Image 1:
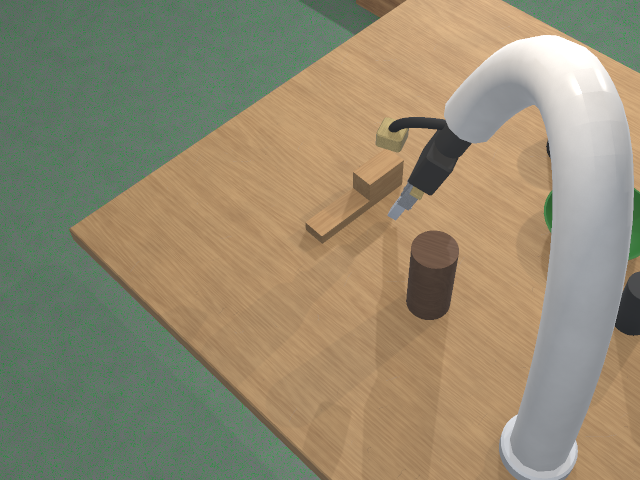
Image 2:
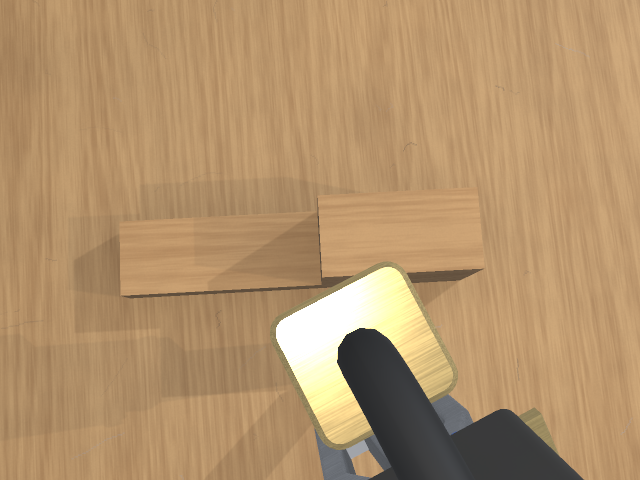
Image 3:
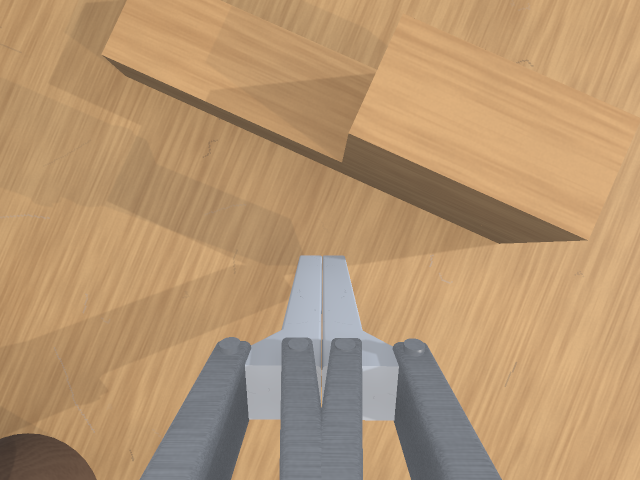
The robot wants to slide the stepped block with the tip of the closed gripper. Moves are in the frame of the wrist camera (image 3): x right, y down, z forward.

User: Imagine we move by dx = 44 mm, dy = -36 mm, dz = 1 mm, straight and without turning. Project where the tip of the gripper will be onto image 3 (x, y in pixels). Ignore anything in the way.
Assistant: [441, 176]

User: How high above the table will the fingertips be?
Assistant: 13 mm

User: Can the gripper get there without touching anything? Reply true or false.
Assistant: false
